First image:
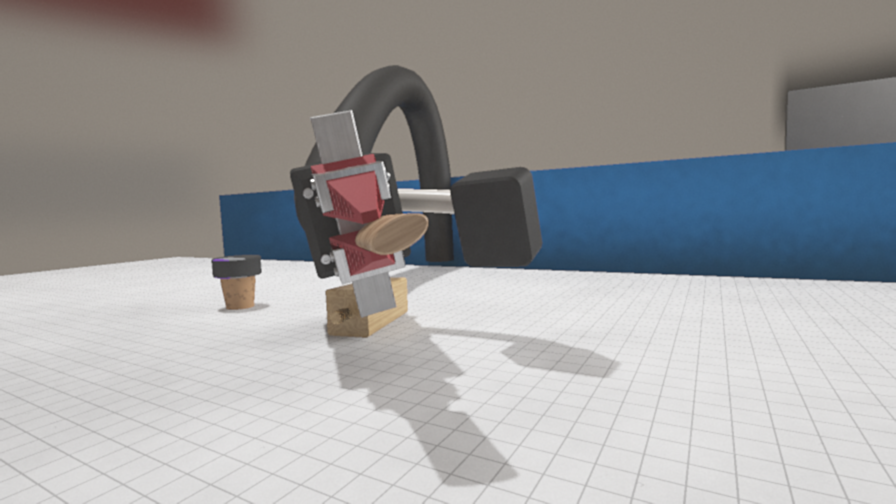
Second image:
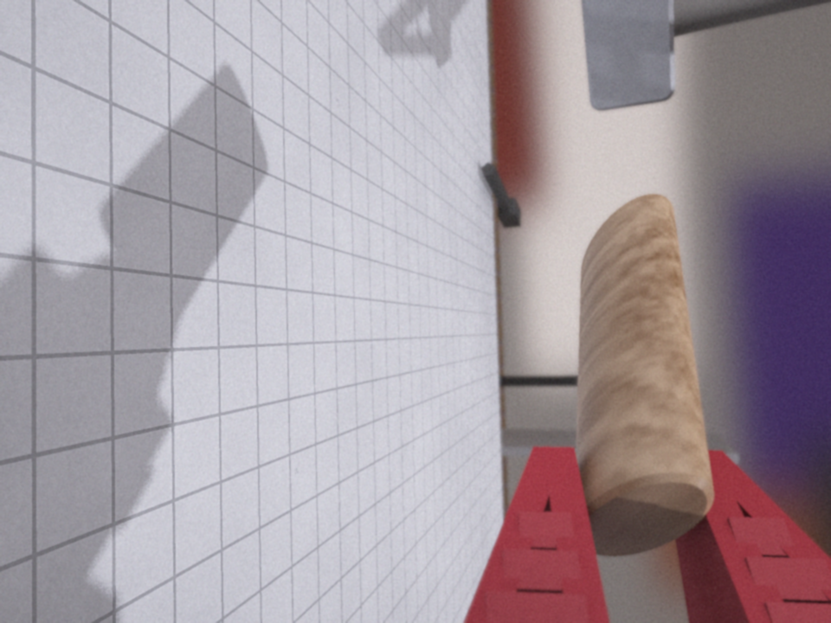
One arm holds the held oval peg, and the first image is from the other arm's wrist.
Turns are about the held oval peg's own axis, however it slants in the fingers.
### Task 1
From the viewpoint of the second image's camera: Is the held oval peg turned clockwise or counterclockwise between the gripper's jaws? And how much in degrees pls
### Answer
Clockwise, 14.6°

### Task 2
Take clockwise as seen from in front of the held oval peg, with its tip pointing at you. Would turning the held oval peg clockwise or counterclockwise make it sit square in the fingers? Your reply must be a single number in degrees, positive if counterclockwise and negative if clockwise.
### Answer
-14.6
